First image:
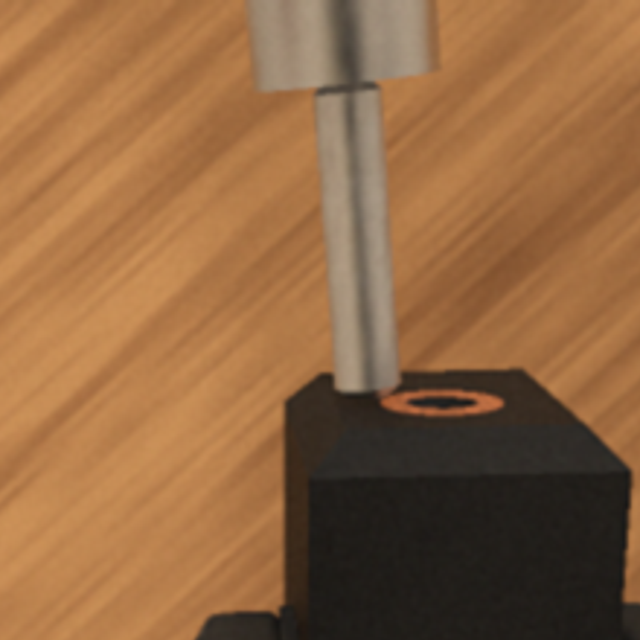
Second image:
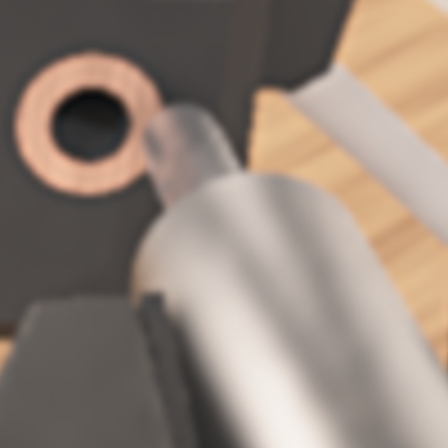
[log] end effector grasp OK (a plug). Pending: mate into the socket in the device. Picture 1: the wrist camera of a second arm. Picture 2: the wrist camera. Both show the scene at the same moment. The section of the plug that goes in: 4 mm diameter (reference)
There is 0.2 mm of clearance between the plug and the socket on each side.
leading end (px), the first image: (368, 393)
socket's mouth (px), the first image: (441, 403)
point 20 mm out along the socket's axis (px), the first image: (453, 51)
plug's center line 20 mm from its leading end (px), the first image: (343, 43)
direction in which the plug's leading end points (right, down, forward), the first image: [0.11, 0.93, 0.36]
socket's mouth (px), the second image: (90, 124)
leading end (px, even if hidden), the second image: (177, 137)
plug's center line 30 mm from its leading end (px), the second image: (310, 404)
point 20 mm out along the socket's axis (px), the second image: (118, 290)
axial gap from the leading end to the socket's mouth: 0.6 mm
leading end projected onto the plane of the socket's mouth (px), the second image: (176, 133)
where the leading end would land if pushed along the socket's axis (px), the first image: (368, 404)
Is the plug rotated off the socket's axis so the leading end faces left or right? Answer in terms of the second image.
left
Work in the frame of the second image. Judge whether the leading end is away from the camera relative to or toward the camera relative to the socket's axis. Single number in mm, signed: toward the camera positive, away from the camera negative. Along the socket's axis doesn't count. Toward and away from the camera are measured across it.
-1.5
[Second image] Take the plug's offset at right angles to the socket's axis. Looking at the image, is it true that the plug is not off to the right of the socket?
No
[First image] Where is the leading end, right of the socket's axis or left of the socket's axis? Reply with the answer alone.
left
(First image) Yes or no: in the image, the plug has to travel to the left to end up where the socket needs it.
No
